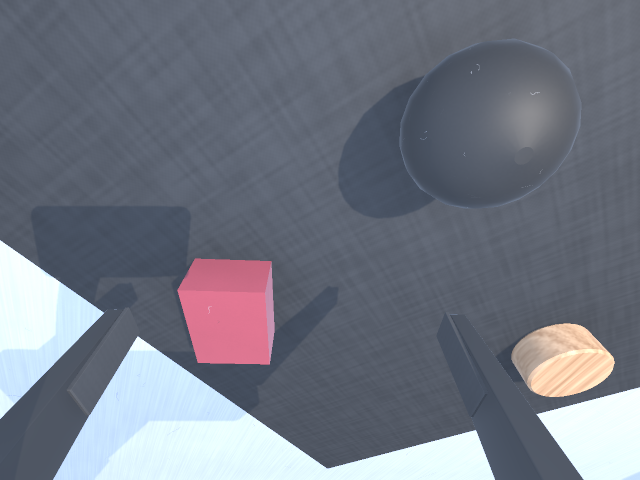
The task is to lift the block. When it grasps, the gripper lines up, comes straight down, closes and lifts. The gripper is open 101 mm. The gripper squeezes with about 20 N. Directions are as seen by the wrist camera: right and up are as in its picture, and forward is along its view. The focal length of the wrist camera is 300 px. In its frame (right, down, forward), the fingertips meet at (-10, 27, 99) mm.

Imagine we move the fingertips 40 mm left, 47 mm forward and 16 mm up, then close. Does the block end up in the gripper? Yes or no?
No

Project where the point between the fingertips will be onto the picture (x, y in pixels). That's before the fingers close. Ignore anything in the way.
(218, 262)

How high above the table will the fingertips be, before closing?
11 mm
